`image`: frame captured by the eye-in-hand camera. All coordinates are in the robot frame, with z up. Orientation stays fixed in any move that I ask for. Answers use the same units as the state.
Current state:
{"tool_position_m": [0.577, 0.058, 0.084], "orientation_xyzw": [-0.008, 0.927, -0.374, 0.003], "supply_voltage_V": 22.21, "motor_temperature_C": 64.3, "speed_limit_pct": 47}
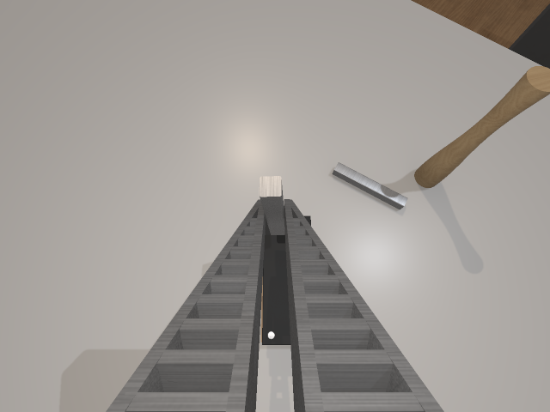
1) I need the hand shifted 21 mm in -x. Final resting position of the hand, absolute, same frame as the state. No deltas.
[0.556, 0.058, 0.084]
